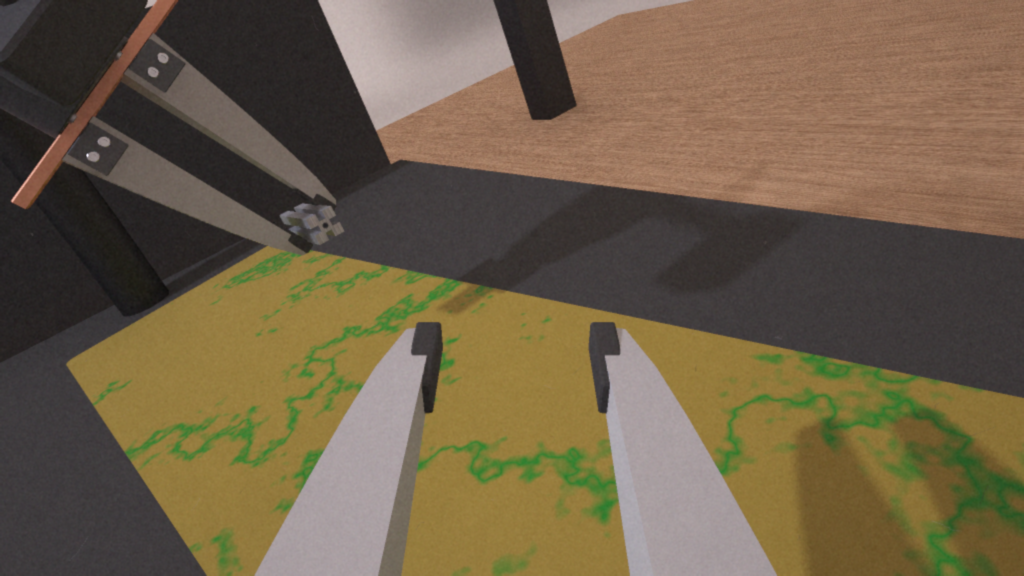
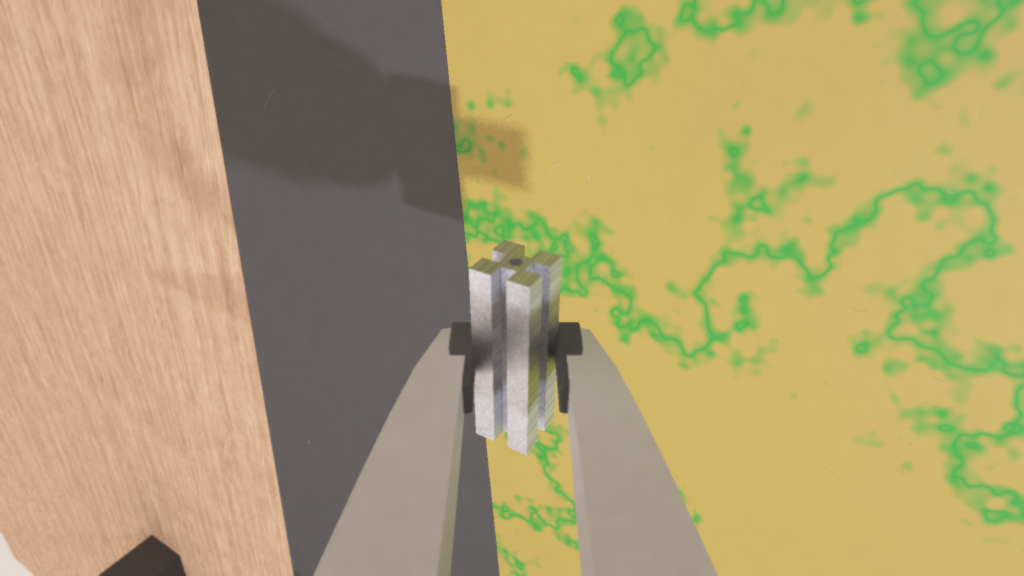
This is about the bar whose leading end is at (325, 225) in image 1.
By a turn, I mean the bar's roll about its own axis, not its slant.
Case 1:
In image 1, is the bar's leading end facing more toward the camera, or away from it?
Toward
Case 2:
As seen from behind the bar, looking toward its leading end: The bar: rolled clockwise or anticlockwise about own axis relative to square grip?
Anticlockwise
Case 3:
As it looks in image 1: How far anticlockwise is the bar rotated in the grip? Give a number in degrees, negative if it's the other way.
-29.8
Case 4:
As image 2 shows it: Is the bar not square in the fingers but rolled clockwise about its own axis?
Yes
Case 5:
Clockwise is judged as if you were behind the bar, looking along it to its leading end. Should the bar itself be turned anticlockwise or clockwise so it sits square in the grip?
Clockwise
